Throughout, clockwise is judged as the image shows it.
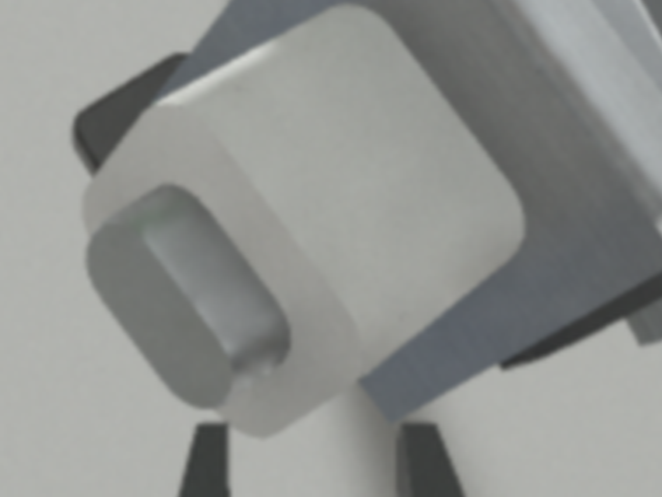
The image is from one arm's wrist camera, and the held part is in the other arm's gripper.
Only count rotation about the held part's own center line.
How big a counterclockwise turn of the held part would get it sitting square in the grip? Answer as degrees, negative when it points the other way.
-9
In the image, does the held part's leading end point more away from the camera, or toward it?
toward
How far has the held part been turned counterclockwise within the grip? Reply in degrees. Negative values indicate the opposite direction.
9
